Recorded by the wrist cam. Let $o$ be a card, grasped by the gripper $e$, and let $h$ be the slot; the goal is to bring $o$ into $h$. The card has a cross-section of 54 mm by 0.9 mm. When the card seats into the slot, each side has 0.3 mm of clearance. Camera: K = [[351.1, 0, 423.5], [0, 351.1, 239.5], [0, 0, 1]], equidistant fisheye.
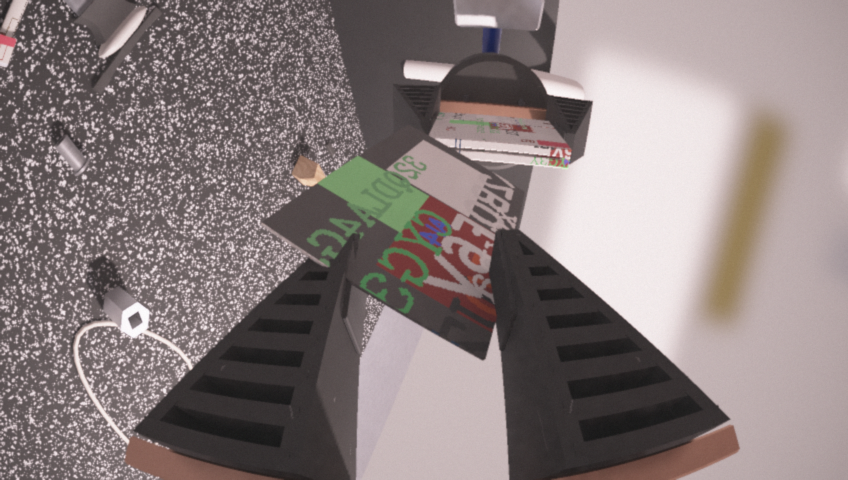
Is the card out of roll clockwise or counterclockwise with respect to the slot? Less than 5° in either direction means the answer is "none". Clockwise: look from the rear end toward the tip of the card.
Clockwise
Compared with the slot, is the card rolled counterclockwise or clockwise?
Clockwise
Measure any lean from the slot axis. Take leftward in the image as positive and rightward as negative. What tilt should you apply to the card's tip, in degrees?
11.0°
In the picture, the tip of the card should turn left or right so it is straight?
left
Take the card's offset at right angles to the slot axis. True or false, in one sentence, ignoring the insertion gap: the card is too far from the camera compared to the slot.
False, it is not too far from the camera.
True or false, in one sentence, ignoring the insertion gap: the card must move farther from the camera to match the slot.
True, it must move farther from the camera.
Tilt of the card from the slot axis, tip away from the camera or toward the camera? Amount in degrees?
2.1° away
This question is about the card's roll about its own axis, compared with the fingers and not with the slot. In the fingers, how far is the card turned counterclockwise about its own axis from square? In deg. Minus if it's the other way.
-26.0
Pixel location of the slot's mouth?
(500, 152)
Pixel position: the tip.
(466, 157)
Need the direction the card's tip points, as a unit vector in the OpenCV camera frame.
[0.33, -0.50, 0.80]
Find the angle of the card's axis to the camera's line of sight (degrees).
21.8
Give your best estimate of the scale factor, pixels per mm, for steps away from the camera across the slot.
2.2
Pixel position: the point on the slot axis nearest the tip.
(501, 160)
